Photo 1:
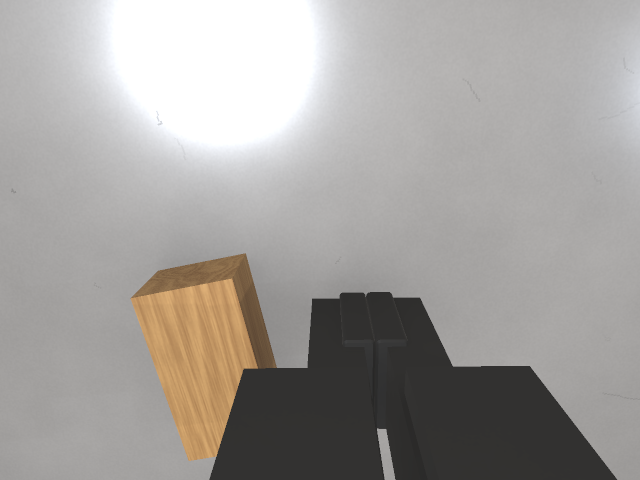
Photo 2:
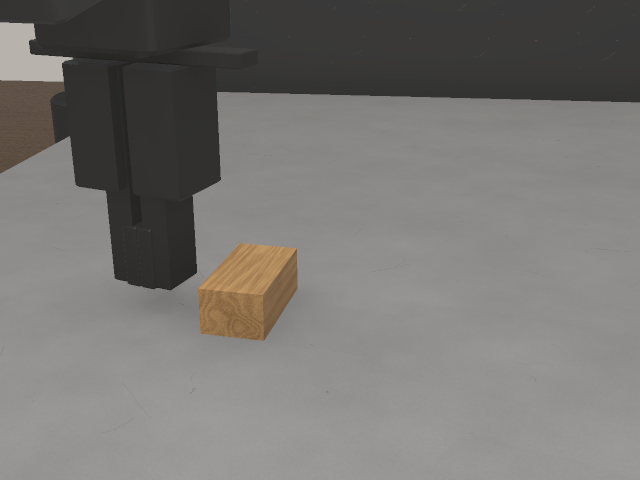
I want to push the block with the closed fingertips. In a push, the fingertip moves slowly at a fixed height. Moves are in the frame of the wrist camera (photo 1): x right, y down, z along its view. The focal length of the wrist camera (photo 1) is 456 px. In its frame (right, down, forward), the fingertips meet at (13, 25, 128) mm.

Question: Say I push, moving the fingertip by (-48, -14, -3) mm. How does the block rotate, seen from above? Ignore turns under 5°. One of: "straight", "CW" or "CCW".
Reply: CCW

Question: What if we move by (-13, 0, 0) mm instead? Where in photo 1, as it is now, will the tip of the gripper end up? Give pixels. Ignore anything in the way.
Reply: (318, 329)
